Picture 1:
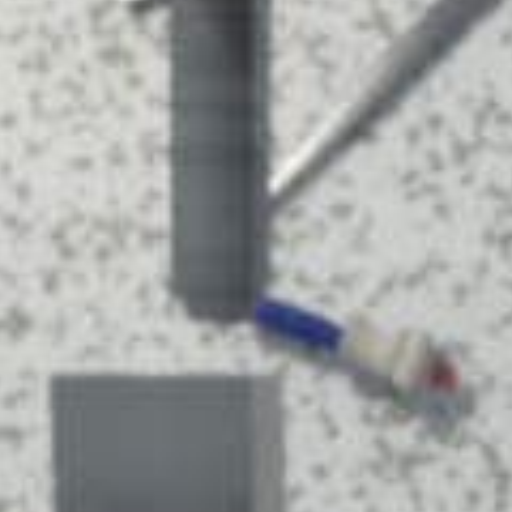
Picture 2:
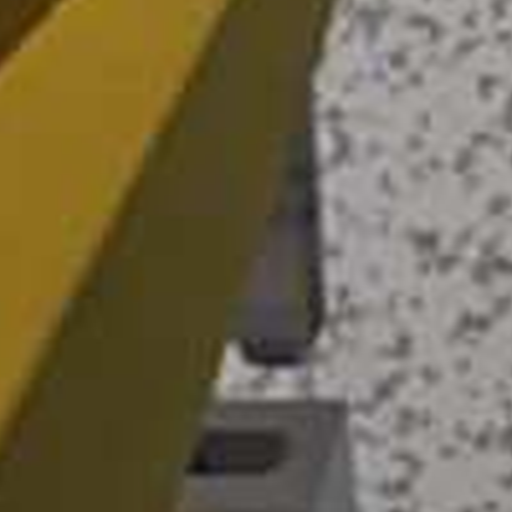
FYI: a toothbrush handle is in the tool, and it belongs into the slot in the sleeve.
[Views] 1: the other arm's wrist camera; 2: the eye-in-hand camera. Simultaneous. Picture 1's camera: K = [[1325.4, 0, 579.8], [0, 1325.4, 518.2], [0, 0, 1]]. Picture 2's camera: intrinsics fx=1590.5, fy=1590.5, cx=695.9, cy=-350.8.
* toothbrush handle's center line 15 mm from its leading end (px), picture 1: [220, 161]
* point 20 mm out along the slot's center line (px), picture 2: [206, 249]
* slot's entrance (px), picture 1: [172, 373]
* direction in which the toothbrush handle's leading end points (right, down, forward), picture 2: [-0.01, 0.97, 0.25]
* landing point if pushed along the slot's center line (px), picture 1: [221, 373]
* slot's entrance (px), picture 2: [228, 452]
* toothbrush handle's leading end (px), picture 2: [276, 358]
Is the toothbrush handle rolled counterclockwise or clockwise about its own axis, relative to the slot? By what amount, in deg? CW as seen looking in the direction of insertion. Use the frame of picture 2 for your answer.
0°
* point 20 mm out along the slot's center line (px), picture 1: [166, 148]
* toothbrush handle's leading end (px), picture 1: [220, 322]
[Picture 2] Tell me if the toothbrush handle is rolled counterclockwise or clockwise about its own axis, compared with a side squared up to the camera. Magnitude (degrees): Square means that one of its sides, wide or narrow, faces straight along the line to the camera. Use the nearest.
18° clockwise
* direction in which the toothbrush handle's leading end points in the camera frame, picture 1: [-0.03, 1.00, 0.09]
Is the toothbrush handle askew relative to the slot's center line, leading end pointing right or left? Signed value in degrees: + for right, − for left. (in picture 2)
-1
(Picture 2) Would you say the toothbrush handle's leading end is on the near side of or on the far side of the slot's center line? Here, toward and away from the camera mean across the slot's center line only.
far side
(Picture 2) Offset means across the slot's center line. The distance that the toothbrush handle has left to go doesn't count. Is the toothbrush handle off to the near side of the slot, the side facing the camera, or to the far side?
far
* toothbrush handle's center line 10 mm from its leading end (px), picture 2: [269, 258]
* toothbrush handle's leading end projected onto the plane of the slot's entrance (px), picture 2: [281, 404]
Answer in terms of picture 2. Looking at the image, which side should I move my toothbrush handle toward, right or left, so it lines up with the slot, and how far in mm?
Left, 5 mm
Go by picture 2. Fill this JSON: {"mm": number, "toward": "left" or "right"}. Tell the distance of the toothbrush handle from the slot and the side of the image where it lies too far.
{"mm": 5, "toward": "right"}
